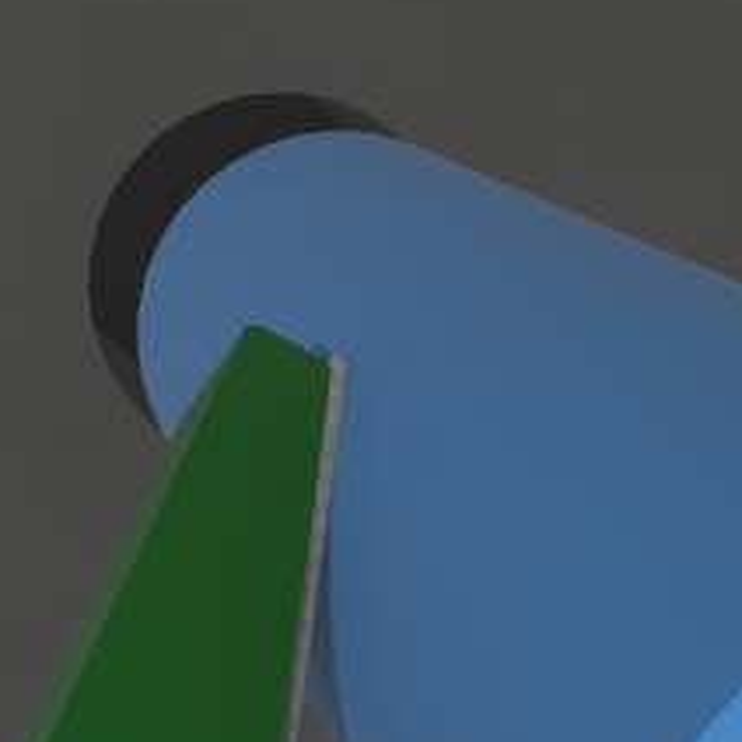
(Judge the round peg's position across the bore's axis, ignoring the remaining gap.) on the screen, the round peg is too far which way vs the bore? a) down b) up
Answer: a

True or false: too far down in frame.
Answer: True

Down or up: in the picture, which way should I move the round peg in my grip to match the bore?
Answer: up

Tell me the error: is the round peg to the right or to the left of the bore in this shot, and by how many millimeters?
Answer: To the right, 2 millimeters

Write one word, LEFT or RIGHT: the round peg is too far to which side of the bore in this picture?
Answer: RIGHT
